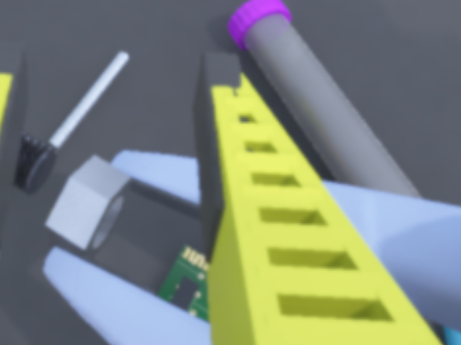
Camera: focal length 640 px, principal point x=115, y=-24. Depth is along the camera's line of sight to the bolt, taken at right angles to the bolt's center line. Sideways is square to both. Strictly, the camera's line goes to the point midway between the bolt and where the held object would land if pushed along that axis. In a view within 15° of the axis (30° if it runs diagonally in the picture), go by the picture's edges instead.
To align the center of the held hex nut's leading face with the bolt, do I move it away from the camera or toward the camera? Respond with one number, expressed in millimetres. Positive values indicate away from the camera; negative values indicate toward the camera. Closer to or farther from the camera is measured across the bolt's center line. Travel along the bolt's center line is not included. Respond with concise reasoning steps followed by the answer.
Leading end at x=70, y=198, bolt at x=42, y=172
Gap along the axis ≈ 9.8 mm
Pushed straight on, it lands at x=44, y=182
Its miss has a component of 6.7 px away from the camera
Scale that way ≈ 0.98 px/mm
Offset = 6.7 / 0.98 = 6.8 mm
Final answer: -6.8

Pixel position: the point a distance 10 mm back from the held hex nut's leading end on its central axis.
x=98, y=215

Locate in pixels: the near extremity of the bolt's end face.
x=36, y=168

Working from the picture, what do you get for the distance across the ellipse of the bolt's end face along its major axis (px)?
50 px

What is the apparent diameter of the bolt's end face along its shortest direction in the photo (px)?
15 px

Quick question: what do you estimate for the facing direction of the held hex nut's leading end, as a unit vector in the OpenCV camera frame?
[-0.85, -0.39, 0.35]
